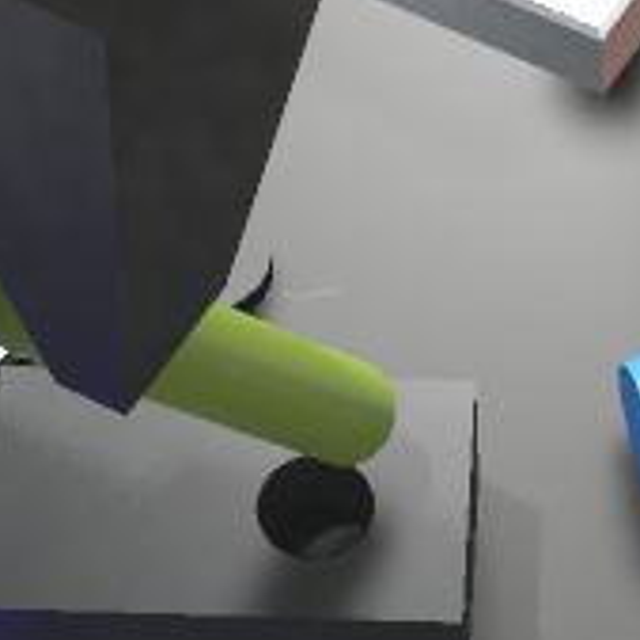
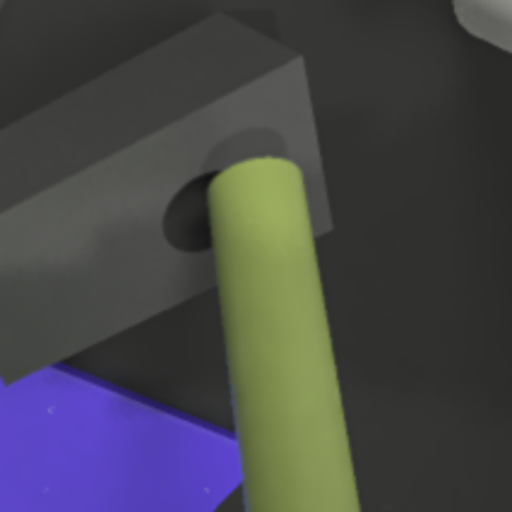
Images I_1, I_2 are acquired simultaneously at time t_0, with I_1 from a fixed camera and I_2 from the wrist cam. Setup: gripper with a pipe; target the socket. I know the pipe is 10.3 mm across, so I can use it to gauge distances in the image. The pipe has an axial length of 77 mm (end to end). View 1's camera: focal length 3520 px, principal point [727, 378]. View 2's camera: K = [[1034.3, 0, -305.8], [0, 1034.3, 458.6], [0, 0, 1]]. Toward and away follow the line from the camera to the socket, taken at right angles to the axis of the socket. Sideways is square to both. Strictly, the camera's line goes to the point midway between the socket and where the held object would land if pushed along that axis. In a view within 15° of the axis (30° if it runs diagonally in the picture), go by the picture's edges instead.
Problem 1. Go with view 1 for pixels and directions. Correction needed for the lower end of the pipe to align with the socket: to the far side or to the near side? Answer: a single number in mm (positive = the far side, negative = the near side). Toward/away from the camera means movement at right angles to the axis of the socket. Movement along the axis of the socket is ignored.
-5
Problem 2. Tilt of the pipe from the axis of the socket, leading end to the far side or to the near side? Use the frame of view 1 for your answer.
Far side
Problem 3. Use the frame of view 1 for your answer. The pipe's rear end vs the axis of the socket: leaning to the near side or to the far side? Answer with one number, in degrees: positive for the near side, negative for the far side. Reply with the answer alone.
15
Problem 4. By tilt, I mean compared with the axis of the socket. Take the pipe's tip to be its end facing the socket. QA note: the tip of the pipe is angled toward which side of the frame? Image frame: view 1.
Right
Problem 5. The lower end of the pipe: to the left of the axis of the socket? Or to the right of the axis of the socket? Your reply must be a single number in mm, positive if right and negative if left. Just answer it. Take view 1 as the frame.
4
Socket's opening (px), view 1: [315, 506]
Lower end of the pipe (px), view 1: [348, 413]
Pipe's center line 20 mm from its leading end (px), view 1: [249, 375]
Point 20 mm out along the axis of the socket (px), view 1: [303, 407]
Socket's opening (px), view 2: [206, 212]
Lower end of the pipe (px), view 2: [253, 187]
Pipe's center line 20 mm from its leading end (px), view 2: [273, 324]
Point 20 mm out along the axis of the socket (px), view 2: [288, 283]
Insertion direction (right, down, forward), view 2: [-0.09, -0.60, 0.79]
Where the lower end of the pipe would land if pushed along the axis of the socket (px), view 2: [221, 162]
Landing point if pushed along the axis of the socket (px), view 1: [352, 453]
